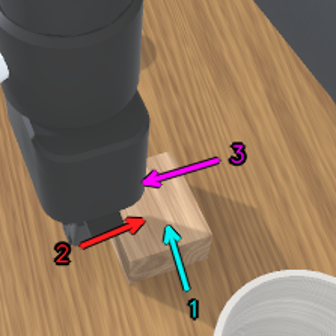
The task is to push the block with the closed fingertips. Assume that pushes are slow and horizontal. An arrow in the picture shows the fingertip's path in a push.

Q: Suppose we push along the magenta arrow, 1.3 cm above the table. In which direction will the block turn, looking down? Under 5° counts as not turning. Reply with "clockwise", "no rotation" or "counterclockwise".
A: counterclockwise
